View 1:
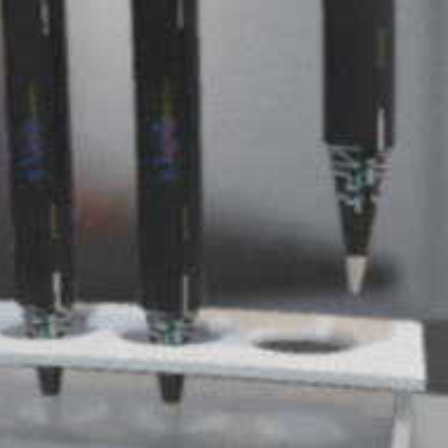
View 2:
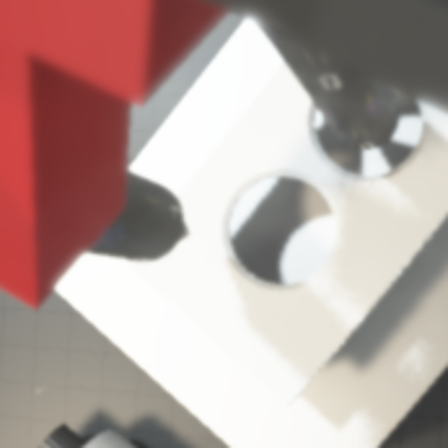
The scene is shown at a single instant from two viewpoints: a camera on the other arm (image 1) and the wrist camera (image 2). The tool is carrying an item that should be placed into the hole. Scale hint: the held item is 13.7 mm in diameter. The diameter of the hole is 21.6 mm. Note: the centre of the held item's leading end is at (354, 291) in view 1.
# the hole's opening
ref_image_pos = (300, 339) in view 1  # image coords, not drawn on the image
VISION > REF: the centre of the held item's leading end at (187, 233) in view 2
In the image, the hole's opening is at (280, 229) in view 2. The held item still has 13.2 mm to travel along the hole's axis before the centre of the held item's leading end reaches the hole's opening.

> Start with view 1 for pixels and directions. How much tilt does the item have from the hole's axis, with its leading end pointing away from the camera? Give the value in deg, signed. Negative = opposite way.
0
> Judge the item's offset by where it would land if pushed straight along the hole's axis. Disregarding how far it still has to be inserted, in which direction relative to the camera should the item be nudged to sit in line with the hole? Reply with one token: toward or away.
away
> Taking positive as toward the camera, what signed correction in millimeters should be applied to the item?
-11.6 mm
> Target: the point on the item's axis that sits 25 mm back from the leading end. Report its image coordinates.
(358, 162)
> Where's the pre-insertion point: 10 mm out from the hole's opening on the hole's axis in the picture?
(301, 292)
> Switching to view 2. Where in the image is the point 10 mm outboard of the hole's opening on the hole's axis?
(271, 225)
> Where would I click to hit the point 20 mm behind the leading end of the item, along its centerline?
(158, 225)
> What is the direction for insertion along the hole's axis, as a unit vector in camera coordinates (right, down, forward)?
[0.36, 0.05, 0.93]
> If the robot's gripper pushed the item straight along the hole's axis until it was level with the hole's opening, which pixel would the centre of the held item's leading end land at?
(204, 238)
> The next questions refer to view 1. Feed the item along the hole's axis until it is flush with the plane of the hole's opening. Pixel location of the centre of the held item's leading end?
(351, 357)
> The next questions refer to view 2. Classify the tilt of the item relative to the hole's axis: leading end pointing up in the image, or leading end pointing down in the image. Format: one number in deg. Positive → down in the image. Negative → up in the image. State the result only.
0
